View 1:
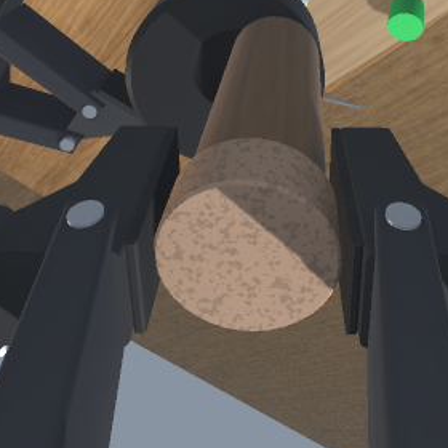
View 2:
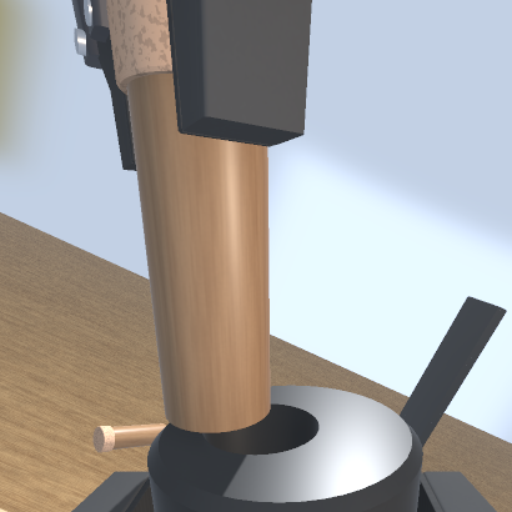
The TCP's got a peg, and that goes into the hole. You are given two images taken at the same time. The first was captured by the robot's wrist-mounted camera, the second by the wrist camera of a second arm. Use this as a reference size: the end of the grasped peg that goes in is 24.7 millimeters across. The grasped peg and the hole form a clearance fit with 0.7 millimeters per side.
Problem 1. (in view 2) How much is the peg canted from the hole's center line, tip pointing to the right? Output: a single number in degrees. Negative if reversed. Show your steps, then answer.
Tip at x=219, y=407
50 mm back along its center line: x=204, y=175
If it were straight, that would be at x=201, y=176
The difference has a component of 4.4 px to the right
At about 5.21 px/mm, that's 4.4 / 5.21 = 0.8 mm
Its back end leans asin(0.8 / 50) = 1° that way, so its tip points to the left
Answer: -1
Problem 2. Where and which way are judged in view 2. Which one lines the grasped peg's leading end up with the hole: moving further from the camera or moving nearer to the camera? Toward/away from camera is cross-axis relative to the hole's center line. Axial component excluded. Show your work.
View 2: tip at x=219, y=407, hole at x=261, y=425
View 1: tip at x=275, y=57, hole at x=237, y=71
Let g be the gap along the axis, d the offset away from view 2's camera, and s the offset to the right in view 2
s ≈ -9.6 mm
In view 2 it looks 4.9 mm out along the axis: 0.9 g + 0.43 d + 0.03 s = 4.9
In view 1 it looks 10.1 mm across the axis (right is positive): 0.97 d - 0.24 s = 10.1
Solving: g = 1.9 mm, d = 8.0 mm
Answer: nearer
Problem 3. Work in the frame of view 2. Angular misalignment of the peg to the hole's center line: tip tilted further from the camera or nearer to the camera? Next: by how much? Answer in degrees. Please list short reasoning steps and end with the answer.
Tip at x=219, y=407
50 mm back along its center line: x=204, y=175
If it were straight, that would be at x=201, y=176
The difference has a component of 1.9 px nearer to the camera
At about 0.85 px/mm, that's 1.9 / 0.85 = 2.2 mm
Its back end leans asin(2.2 / 50) = 3° that way, so its tip points further from the camera
Answer: further, 3°
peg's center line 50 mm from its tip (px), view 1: x=260, y=162
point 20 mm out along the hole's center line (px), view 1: x=230, y=105
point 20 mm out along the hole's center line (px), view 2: x=258, y=339
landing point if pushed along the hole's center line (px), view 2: x=219, y=414
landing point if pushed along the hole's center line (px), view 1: x=275, y=54
